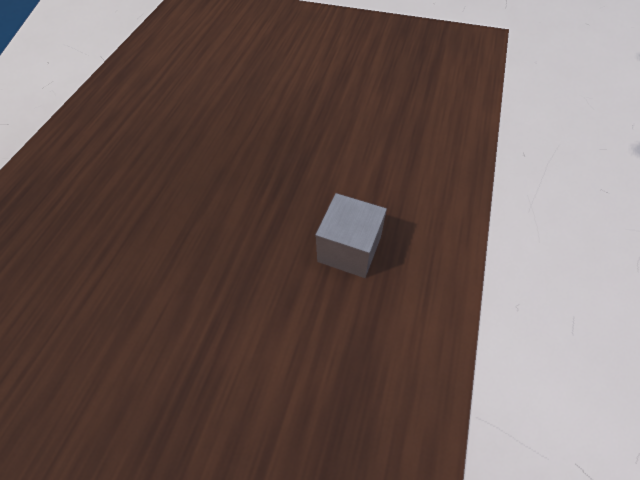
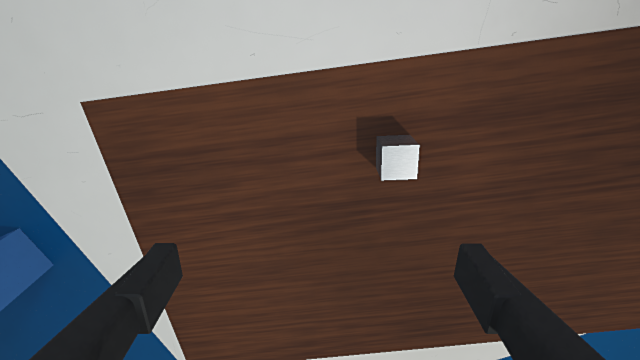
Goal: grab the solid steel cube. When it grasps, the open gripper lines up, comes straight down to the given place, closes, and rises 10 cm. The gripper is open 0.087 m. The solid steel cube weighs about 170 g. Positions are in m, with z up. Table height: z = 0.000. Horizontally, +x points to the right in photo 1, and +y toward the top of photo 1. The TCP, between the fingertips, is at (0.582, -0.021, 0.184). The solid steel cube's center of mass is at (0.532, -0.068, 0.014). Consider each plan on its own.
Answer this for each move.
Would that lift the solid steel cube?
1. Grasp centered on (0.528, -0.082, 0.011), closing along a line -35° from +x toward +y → Yes
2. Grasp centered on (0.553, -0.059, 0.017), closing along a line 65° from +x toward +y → No
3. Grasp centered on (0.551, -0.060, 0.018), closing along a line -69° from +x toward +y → No
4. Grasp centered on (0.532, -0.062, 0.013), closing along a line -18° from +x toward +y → Yes
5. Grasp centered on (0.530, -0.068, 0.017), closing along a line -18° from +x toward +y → Yes
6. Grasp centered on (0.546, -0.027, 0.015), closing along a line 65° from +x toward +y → No
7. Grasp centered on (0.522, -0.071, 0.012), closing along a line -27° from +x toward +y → Yes
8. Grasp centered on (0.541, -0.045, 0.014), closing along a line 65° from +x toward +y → Yes
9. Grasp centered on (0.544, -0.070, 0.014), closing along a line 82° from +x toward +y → Yes
